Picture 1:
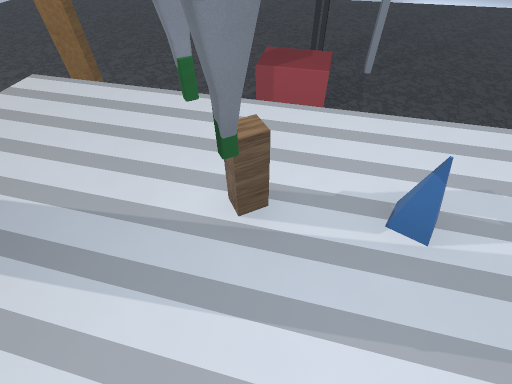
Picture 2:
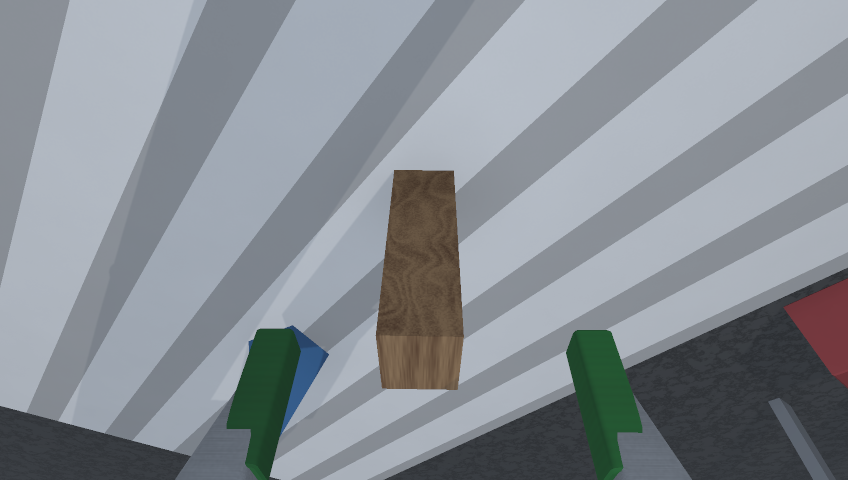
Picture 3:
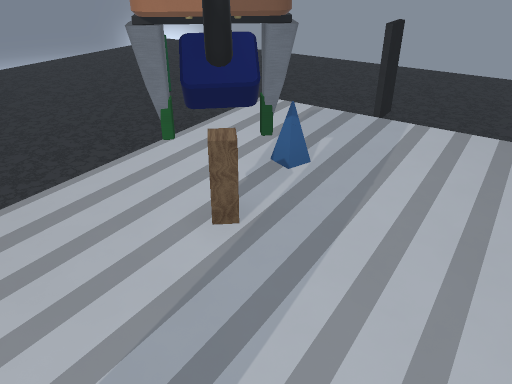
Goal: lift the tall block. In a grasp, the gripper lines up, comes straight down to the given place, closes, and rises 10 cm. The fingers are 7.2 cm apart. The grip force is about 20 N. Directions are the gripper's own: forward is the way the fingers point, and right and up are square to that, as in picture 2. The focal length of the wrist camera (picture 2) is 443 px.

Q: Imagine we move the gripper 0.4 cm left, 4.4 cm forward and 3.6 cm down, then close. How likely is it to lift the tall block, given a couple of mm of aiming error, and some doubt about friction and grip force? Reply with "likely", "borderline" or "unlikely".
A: likely
